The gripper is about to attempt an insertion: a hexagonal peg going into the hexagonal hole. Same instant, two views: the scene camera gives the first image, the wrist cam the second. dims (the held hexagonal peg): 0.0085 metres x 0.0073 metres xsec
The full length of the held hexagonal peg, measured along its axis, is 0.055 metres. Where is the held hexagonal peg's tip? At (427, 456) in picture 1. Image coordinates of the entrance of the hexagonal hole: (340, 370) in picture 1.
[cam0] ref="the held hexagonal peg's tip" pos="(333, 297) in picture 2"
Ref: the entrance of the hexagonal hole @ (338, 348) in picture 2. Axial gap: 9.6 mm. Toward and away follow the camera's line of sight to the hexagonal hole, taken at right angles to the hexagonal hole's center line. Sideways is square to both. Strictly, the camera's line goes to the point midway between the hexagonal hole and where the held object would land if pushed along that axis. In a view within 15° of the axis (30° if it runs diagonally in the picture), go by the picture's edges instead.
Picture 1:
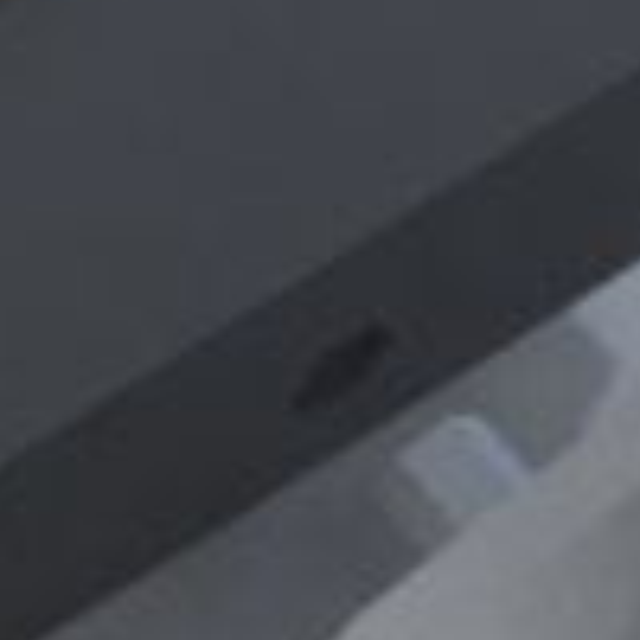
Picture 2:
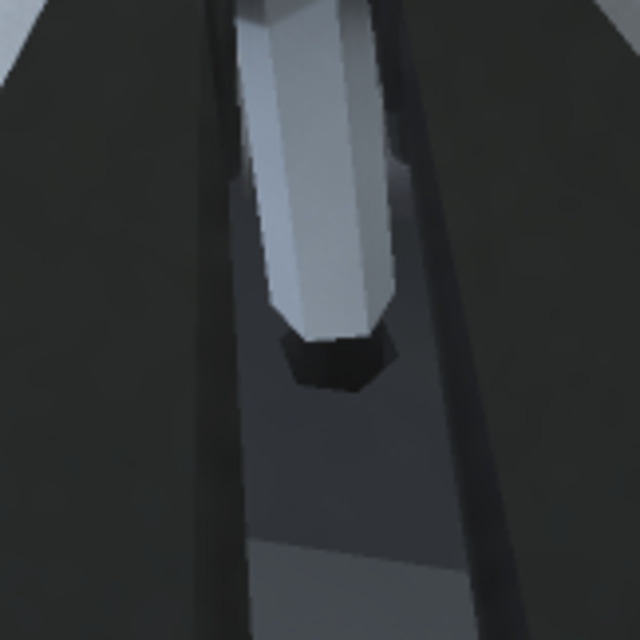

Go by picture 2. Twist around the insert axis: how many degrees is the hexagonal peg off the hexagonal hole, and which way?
17°, counterclockwise
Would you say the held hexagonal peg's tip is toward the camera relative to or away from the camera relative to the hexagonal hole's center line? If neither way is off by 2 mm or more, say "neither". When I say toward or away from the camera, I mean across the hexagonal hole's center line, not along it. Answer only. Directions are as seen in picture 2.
toward
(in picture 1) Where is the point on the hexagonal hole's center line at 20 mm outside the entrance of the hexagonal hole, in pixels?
(532, 589)
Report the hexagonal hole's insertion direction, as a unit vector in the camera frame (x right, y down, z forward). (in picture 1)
[-0.58, -0.74, 0.35]
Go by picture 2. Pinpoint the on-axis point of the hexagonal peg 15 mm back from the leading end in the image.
(316, 146)
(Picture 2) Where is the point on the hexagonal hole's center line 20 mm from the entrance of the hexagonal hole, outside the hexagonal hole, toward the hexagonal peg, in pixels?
(318, 156)
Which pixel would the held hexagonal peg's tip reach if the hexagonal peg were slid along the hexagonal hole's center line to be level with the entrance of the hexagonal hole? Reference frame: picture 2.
(342, 385)
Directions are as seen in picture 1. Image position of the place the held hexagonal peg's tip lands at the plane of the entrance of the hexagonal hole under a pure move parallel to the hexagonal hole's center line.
(335, 351)
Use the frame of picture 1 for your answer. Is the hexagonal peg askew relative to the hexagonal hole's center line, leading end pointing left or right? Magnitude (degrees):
0°
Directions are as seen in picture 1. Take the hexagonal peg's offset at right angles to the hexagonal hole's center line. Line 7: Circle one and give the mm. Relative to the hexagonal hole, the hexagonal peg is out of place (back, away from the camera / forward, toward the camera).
Forward, toward the camera, 3.4 mm
